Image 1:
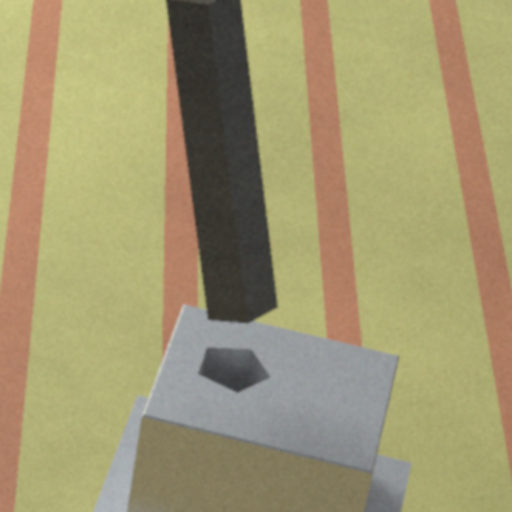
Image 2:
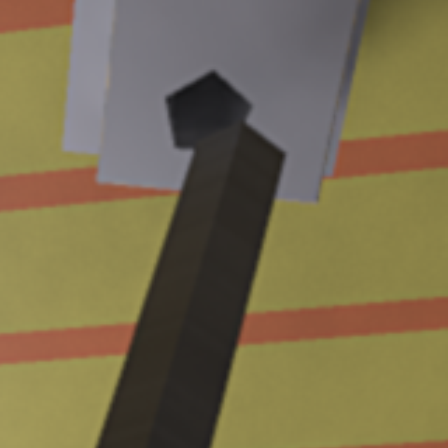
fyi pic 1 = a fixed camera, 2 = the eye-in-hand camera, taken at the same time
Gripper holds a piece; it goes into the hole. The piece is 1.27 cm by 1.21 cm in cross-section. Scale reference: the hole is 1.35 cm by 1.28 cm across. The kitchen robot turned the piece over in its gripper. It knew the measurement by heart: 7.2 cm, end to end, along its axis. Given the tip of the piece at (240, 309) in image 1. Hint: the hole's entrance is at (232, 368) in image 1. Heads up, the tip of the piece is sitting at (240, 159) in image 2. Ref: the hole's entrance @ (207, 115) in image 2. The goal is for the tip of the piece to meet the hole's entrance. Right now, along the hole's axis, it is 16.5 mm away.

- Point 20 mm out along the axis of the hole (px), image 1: (248, 280)
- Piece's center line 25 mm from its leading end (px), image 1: (224, 177)
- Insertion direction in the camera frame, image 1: [-0.10, 0.82, 0.56]
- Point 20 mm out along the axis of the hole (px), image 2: (210, 165)
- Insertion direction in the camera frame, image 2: [0.09, -0.55, 0.83]
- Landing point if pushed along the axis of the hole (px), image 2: (234, 119)
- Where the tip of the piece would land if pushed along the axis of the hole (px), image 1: (227, 381)
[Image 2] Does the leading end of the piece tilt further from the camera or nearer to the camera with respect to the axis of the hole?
Nearer
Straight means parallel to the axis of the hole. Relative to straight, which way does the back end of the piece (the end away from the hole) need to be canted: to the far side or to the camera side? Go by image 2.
Camera side
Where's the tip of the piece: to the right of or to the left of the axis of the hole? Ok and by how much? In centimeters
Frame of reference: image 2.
Right, 0.4 cm
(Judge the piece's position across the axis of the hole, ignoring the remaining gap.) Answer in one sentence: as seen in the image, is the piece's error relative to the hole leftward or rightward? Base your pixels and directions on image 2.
Its error is rightward.
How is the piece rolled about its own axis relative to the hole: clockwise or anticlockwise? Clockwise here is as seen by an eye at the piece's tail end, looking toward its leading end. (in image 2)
Anticlockwise
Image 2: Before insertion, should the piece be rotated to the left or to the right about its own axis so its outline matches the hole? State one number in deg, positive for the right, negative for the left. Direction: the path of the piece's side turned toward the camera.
4
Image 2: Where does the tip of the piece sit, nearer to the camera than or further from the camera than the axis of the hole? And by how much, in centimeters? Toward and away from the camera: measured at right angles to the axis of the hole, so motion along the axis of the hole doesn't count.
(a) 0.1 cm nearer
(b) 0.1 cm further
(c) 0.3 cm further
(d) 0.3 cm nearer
b
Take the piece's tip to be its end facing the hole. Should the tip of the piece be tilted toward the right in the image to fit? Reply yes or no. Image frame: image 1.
no
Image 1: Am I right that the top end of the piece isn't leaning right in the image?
Yes
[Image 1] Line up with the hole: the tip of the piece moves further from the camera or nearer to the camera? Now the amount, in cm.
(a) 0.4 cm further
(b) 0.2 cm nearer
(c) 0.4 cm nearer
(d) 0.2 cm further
a
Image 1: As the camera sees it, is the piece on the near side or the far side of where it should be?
the near side
